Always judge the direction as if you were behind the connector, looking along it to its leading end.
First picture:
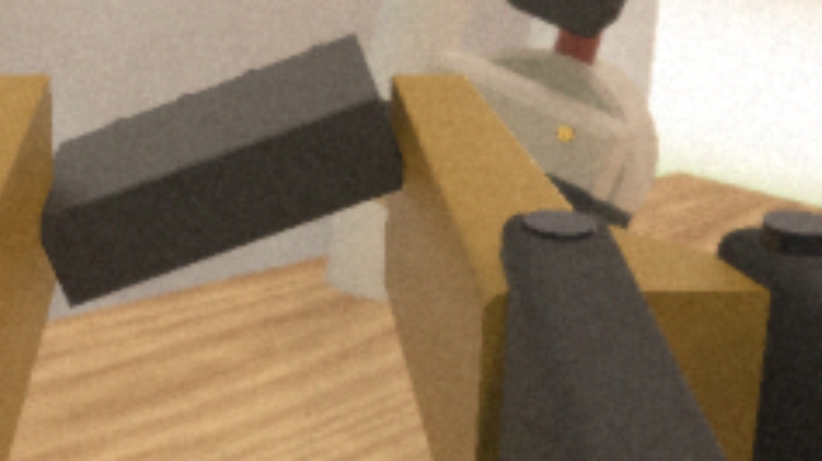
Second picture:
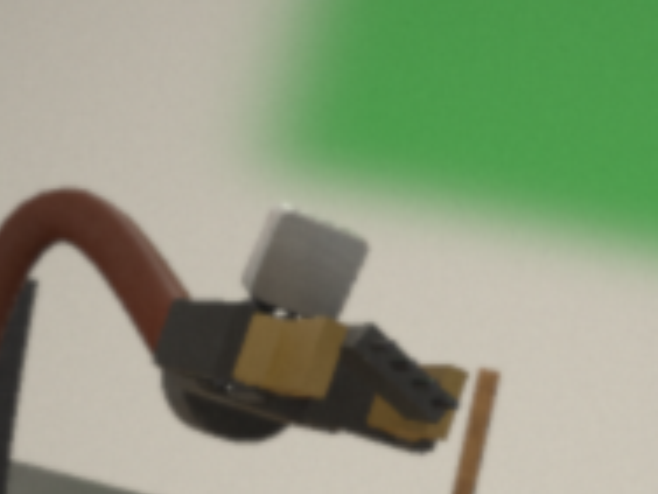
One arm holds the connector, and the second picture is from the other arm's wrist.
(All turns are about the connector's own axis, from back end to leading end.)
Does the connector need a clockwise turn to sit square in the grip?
Yes
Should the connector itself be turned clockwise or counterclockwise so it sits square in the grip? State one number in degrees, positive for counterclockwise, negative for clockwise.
-21
